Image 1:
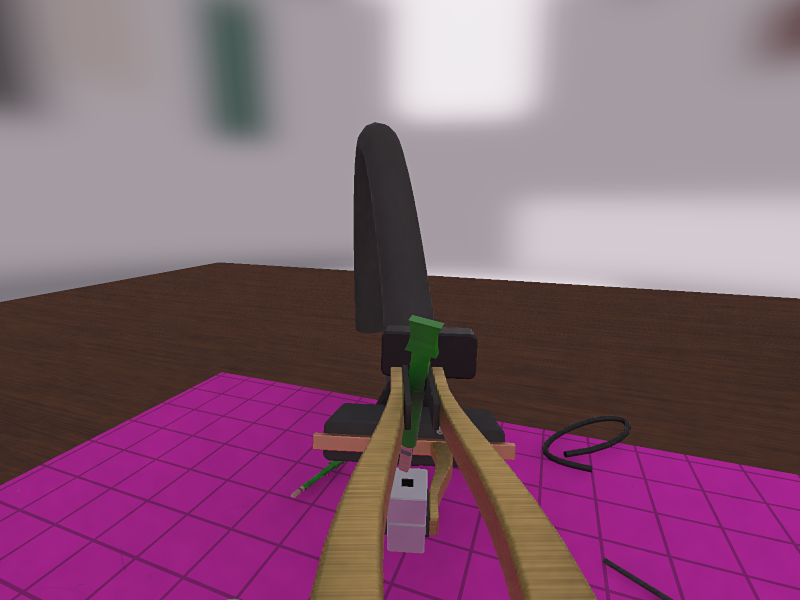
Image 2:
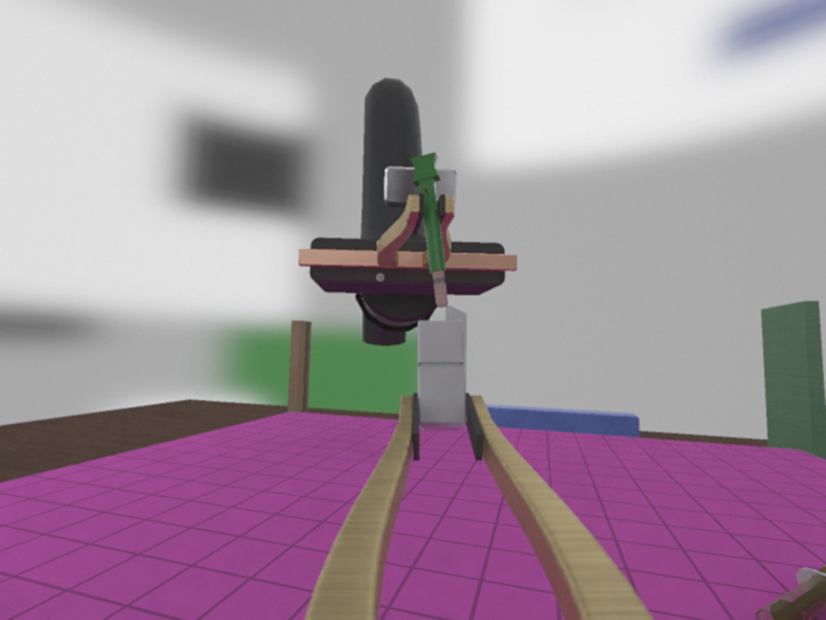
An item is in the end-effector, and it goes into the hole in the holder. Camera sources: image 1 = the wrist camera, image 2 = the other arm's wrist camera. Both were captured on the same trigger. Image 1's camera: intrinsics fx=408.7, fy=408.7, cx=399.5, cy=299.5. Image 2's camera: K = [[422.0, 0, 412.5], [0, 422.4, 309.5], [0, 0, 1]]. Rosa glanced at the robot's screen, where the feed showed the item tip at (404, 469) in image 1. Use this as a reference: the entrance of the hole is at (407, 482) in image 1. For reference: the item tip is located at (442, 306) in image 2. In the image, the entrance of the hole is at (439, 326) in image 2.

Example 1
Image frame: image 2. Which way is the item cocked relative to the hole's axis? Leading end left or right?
right
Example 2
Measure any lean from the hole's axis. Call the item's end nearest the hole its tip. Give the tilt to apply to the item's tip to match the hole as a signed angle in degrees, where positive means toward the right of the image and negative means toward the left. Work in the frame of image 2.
-5°
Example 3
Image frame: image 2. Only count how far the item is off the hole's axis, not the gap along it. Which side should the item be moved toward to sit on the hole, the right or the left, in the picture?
left
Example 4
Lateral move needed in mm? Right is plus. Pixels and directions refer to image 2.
-1.3 mm
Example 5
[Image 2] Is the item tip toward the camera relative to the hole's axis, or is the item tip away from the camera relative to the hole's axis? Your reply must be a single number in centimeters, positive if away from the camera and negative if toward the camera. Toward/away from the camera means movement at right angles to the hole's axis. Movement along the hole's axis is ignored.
0.03
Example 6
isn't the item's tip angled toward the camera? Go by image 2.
no
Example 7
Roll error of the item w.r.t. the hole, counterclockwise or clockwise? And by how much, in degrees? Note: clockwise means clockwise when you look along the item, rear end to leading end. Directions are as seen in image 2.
clockwise, 16°
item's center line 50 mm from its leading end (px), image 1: (422, 347)
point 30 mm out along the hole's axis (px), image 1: (408, 420)
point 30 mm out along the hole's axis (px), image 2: (437, 245)
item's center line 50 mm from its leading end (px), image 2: (426, 178)
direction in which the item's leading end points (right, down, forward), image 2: [0.10, 0.95, -0.28]
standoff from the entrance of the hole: 0.71 cm
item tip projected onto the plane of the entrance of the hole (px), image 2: (443, 326)
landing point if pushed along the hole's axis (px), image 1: (403, 482)
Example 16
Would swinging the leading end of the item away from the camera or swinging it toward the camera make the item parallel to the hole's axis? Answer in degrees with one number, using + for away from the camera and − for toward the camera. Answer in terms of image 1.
3
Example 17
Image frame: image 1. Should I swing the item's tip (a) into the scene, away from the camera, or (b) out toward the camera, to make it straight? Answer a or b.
a
